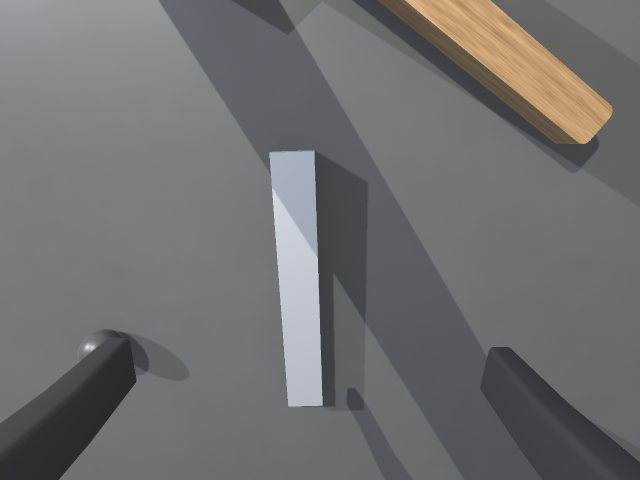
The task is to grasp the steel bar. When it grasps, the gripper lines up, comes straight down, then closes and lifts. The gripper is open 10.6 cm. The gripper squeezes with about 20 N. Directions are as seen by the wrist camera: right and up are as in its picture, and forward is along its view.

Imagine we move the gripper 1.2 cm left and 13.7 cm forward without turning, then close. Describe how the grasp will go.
It's held firmly, and lifts cleanly.

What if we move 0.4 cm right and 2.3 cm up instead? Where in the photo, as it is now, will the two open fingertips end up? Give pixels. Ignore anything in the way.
(148, 284) and (498, 293)

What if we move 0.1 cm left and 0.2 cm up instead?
(128, 355) and (479, 363)
